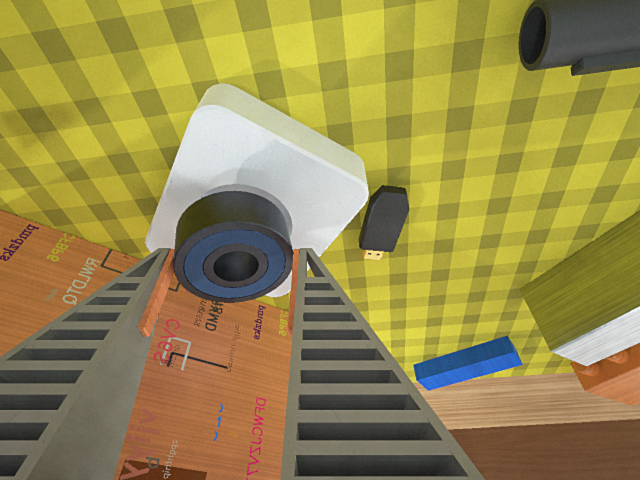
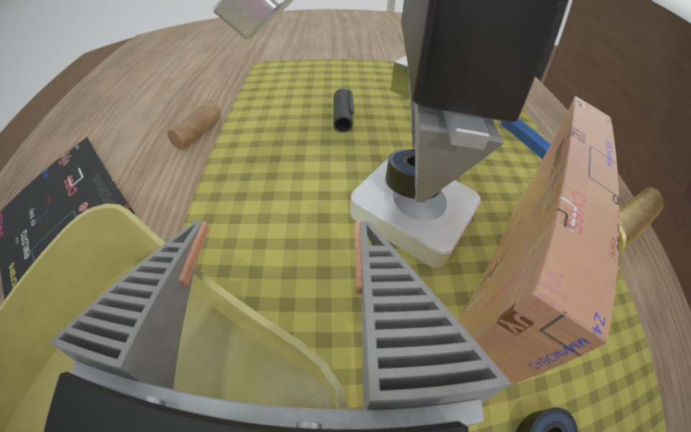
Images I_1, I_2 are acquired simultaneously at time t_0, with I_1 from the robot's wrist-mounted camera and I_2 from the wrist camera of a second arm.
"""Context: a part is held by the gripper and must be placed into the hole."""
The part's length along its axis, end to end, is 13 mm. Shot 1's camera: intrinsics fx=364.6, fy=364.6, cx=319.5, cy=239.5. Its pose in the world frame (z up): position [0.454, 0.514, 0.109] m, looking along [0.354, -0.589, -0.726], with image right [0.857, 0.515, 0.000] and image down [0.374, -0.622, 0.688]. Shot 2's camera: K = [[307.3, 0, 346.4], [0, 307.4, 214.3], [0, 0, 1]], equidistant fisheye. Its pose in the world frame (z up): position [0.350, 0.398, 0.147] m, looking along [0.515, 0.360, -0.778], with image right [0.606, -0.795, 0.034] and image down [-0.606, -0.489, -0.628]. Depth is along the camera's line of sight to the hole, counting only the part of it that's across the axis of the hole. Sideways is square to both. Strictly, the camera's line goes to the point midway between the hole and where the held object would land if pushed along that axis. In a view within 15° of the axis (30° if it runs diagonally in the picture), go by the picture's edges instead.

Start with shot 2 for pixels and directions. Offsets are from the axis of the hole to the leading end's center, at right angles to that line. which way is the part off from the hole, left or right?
left
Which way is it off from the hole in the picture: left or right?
Left
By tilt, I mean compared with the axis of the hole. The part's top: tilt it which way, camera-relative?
Toward the camera.
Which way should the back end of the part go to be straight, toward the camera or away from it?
Toward the camera, by 13°.
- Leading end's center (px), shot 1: [233, 234]
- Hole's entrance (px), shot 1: [243, 224]
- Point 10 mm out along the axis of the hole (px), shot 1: [238, 245]
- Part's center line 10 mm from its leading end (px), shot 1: [235, 258]
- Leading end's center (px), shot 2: [413, 182]
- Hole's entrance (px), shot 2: [420, 198]
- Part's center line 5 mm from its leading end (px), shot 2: [415, 175]
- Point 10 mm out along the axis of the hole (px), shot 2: [424, 187]
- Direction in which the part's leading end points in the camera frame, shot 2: [-0.07, 0.78, 0.62]
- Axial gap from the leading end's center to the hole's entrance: 0.0124 m
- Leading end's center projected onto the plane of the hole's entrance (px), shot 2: [409, 197]
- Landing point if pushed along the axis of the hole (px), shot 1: [240, 209]
